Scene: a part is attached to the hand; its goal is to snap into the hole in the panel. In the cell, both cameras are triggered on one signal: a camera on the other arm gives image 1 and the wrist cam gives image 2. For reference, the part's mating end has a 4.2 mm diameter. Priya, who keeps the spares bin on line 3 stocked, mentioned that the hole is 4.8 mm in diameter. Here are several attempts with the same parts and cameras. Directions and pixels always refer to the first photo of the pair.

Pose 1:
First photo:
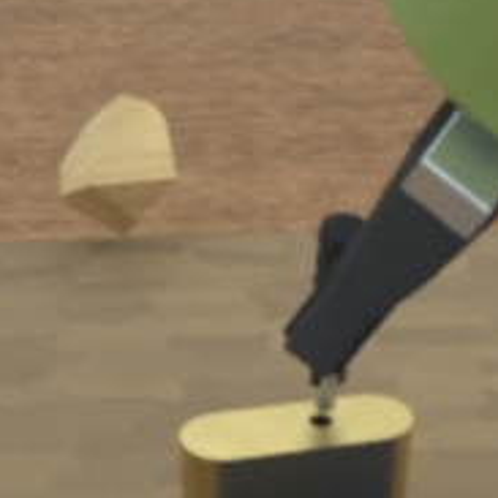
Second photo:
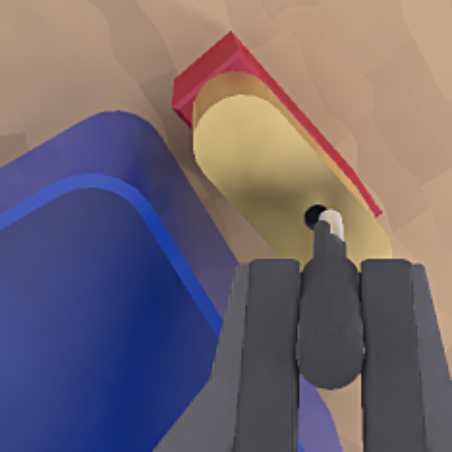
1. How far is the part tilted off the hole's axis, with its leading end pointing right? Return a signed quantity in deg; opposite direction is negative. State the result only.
-3
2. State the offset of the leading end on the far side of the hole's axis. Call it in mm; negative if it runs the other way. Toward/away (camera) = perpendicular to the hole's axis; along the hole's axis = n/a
2
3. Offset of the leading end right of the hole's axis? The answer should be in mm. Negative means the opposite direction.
1
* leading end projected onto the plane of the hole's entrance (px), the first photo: [324, 415]
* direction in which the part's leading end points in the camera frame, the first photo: [-0.02, 0.65, 0.76]

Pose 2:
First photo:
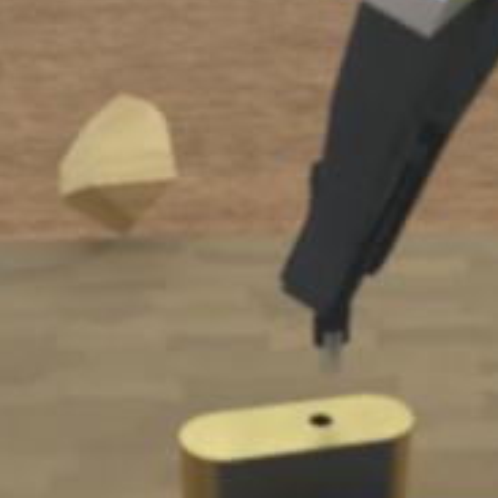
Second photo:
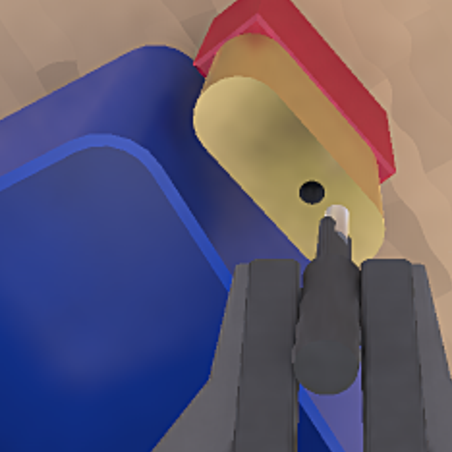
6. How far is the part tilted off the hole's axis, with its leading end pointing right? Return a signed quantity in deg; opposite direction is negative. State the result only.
1
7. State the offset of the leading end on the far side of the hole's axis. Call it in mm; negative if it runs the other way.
4
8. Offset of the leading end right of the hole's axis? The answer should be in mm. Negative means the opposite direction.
2
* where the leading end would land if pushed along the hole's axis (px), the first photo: [329, 409]
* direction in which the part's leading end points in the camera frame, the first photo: [0.04, 0.77, 0.64]
